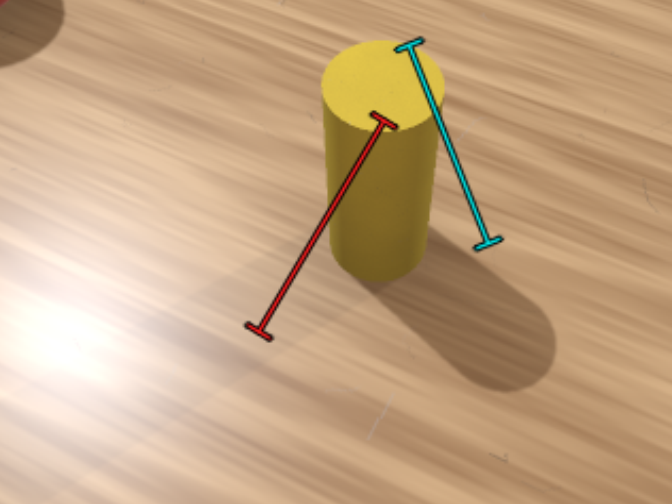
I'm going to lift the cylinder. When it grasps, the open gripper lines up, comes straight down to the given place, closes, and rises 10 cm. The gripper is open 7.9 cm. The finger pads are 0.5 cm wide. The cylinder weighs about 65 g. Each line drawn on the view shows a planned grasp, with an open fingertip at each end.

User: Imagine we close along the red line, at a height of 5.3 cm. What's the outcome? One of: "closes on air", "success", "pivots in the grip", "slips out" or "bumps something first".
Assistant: bumps something first
